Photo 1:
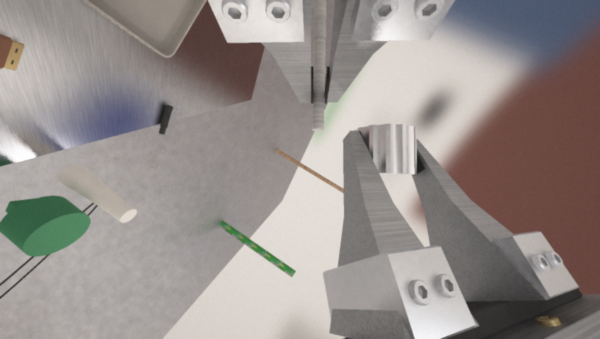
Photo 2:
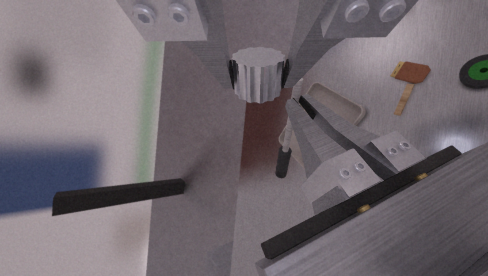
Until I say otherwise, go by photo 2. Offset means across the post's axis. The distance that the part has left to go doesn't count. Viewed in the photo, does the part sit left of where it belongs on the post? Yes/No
Yes
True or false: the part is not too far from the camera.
True
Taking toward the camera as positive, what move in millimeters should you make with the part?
-17.6 mm
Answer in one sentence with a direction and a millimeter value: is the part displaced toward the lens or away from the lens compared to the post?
It is displaced 17.6 mm toward the lens.
